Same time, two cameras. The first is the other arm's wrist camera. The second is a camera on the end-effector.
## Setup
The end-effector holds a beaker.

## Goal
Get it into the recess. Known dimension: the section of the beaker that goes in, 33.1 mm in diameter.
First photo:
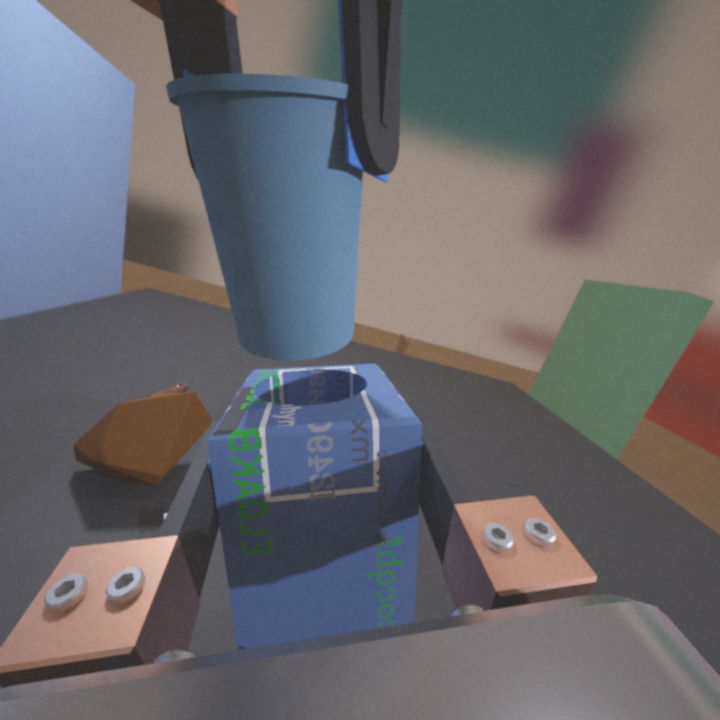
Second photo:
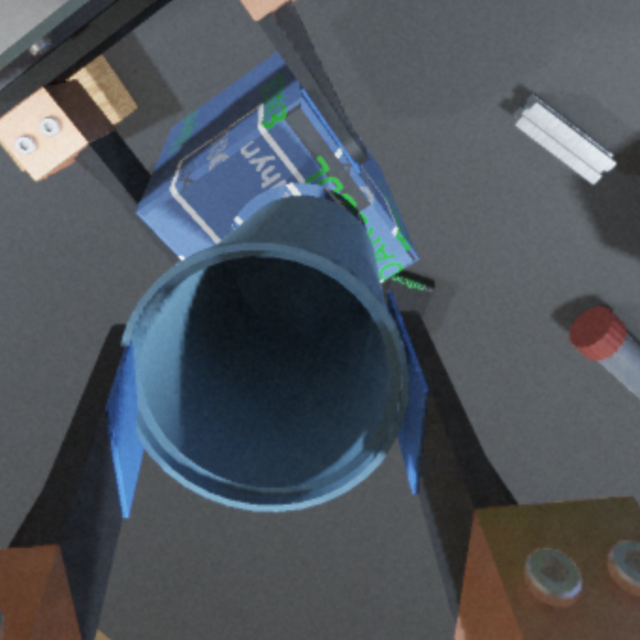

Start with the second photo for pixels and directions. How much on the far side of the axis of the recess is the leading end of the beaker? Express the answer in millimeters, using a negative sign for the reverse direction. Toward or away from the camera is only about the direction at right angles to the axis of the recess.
-5.3

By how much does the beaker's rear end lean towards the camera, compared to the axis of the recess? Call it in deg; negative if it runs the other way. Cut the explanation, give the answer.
15

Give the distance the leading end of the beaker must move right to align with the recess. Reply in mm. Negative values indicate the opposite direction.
-0.6
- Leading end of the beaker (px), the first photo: (297,331)
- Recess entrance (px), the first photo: (311,384)
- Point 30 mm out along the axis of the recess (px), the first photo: (306,289)
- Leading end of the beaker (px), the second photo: (303,266)
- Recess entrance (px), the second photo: (299,247)
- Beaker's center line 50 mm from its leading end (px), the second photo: (267,368)
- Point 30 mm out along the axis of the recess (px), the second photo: (305,317)
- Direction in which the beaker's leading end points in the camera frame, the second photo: [0.05, -0.22, 0.98]
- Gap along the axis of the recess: 17.9 mm
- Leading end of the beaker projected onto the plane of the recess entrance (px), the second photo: (299,229)
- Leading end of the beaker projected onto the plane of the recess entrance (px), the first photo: (301,389)

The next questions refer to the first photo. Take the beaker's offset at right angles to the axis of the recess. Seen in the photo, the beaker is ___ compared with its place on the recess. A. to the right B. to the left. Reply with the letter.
B

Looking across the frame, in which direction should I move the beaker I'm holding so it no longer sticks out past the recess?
To the right.
